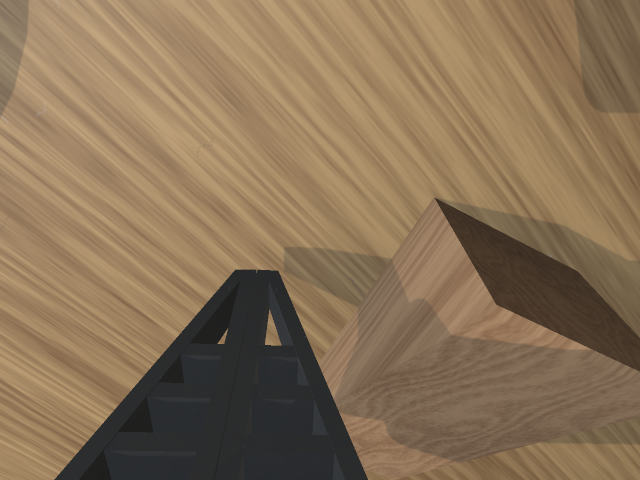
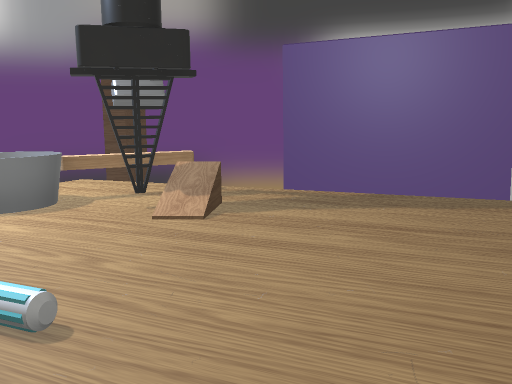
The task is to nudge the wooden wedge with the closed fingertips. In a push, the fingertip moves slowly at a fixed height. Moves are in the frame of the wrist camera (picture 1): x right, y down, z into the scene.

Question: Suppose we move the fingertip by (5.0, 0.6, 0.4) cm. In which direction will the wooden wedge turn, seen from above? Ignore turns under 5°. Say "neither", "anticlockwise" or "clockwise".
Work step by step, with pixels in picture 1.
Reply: The push goes from (257, 283) to (479, 307).
In picture 1, it goes mostly right.
The center of mass is at (449, 364).
The push's line passes above the center of mass.
Pushing right, above the center of mass, turns it clockwise.
Answer: clockwise
